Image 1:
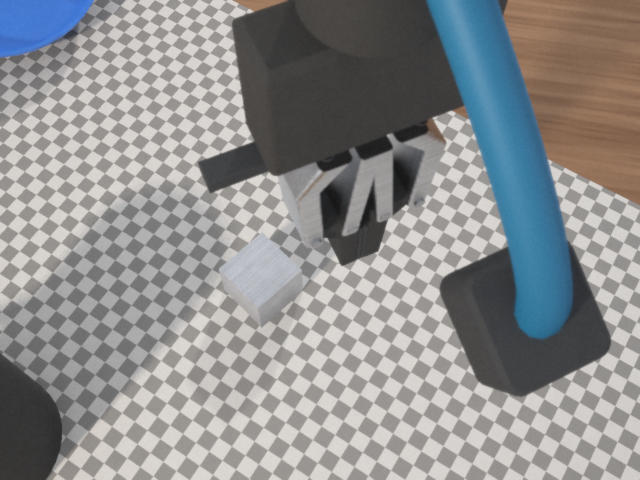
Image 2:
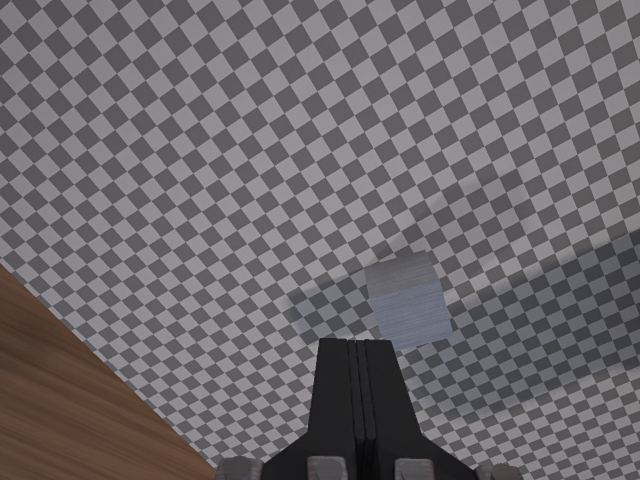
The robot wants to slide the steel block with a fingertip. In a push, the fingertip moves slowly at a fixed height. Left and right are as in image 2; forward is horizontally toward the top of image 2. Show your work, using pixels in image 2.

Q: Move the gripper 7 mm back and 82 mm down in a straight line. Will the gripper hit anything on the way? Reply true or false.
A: Path of the gripper's tip: [352, 370] to [342, 254]
Height above the table: 107 mm to 26 mm
Nothing is in the way.
Answer: false
